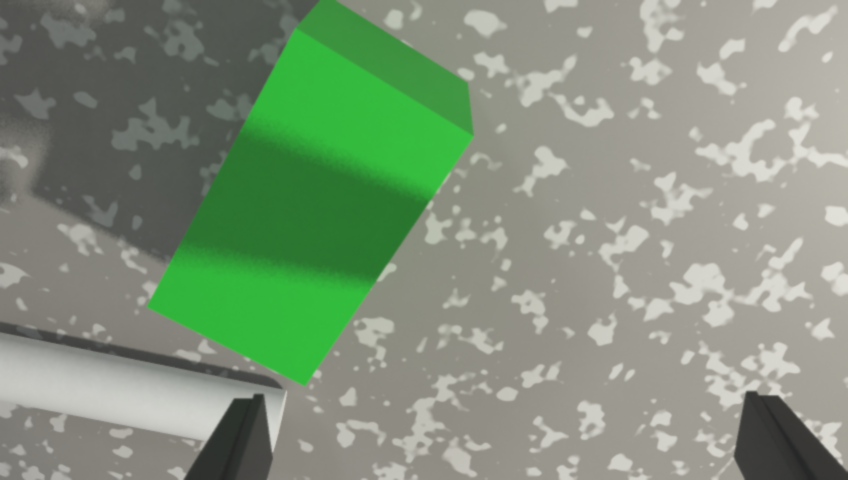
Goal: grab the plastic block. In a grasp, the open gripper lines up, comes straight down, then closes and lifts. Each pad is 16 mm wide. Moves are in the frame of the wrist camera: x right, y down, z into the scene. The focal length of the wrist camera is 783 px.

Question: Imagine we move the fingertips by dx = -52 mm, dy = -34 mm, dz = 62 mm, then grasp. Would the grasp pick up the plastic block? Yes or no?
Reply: Yes

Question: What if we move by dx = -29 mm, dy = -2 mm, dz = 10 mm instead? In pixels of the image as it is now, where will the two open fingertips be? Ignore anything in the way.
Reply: (140, 403) and (578, 400)

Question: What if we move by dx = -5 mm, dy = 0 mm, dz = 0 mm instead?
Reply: (244, 425) and (713, 423)

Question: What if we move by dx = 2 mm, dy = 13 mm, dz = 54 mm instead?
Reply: (319, 427) and (665, 426)

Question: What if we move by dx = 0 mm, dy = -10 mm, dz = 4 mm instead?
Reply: (273, 369) and (729, 366)

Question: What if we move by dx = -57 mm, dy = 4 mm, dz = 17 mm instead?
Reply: (19, 427) and (436, 425)

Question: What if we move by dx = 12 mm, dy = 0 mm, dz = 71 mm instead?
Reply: (359, 366) and (678, 364)
